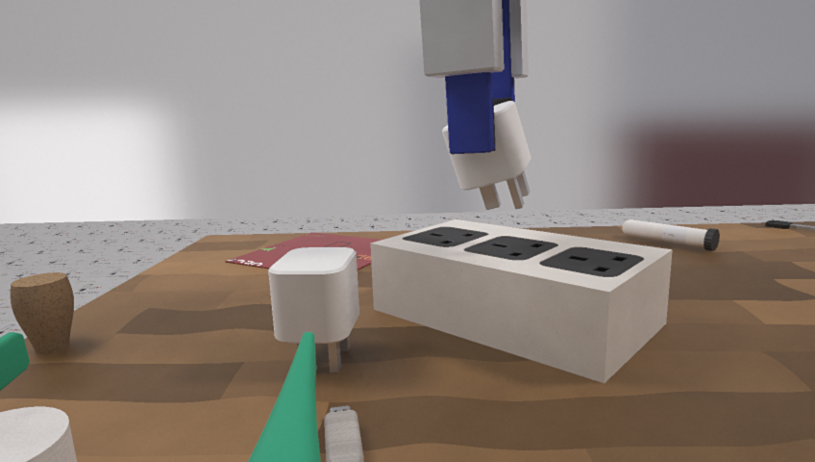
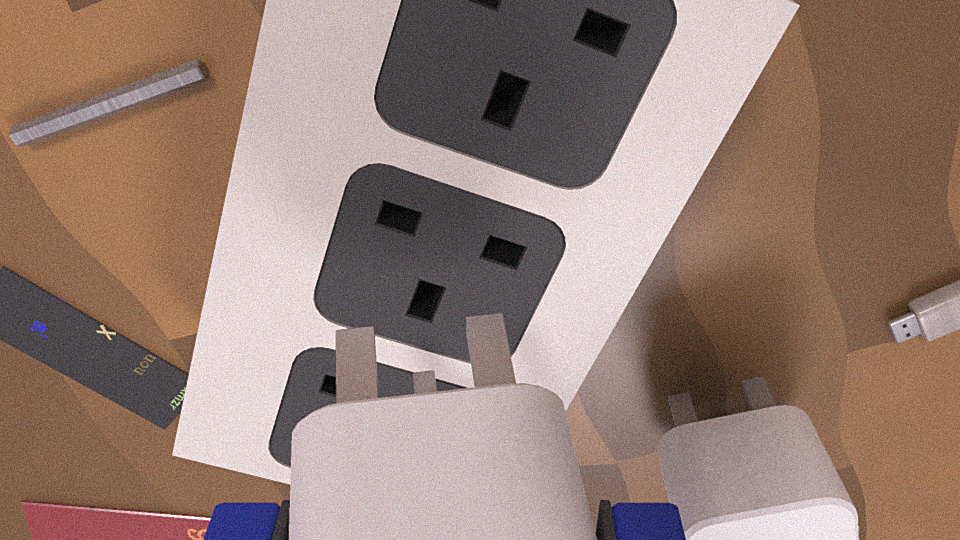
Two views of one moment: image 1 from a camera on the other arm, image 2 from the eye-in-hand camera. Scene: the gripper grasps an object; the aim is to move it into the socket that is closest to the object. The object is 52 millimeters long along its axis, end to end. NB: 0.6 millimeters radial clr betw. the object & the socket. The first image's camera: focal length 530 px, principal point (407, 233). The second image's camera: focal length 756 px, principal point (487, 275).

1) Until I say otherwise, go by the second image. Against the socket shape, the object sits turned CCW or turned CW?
CCW
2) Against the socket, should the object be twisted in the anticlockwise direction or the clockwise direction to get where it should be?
clockwise
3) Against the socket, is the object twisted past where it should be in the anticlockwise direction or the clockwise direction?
anticlockwise
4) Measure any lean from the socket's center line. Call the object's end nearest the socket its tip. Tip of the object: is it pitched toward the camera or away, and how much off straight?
Toward, 14.6°
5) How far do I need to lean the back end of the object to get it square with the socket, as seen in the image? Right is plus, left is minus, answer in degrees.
-10.4°
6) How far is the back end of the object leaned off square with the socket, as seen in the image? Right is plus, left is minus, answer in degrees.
10.4°
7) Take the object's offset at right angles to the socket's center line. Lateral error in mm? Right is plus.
-0.8 mm
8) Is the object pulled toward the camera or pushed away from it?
pushed
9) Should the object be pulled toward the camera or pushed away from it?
pulled
